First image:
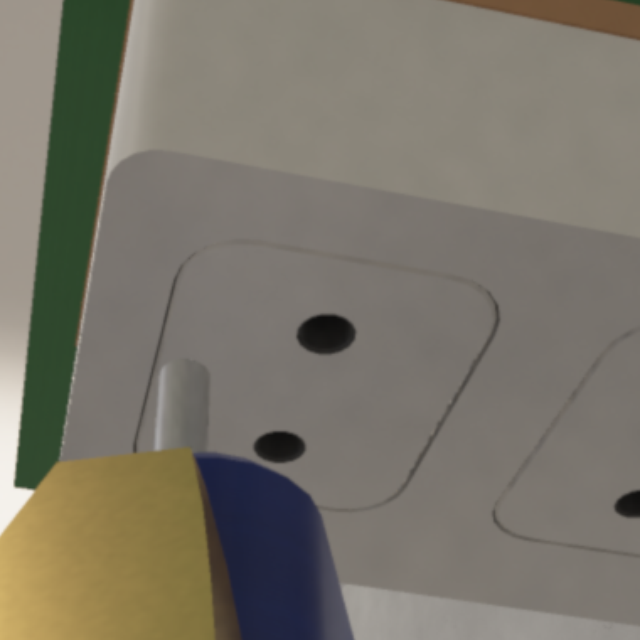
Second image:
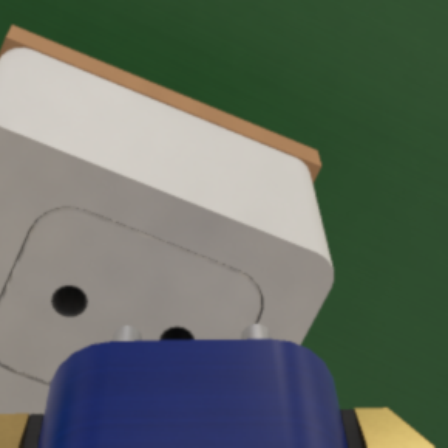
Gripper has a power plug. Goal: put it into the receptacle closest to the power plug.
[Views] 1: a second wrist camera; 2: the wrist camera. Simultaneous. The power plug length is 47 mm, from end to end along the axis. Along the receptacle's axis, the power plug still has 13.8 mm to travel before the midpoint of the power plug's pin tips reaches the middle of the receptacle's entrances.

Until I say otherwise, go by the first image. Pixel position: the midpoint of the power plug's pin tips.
(209, 439)
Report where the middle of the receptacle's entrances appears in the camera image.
(301, 394)
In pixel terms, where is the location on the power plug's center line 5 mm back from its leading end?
(208, 483)
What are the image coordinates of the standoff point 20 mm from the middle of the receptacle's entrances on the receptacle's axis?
(304, 554)
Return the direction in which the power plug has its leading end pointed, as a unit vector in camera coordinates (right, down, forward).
[0.04, -0.76, 0.65]
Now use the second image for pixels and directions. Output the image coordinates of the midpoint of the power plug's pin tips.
(191, 335)
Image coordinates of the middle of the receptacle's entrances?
(123, 321)
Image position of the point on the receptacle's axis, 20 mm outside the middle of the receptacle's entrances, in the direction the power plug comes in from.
(114, 404)
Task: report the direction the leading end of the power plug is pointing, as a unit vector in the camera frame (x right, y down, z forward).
[-0.02, -0.28, 0.96]
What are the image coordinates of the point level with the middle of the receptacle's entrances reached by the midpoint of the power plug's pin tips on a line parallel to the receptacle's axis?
(191, 283)
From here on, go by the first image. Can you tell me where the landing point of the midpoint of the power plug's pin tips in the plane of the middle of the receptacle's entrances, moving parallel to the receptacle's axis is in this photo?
(215, 331)
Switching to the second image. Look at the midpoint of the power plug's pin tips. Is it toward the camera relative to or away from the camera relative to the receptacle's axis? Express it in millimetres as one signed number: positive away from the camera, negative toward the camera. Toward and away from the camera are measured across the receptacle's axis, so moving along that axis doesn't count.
-7.6
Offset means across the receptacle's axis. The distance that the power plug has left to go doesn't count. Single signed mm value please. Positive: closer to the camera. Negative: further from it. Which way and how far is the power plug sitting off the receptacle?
7.6
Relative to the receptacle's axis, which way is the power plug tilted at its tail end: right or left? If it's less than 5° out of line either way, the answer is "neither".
neither
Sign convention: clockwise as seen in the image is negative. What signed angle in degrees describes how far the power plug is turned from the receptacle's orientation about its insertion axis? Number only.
24
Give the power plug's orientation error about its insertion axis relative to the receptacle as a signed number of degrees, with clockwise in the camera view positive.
-24°
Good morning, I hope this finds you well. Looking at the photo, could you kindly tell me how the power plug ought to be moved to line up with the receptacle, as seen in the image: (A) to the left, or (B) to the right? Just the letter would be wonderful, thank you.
A
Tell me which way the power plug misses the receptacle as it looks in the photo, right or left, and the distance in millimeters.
Right, 10.7 millimeters
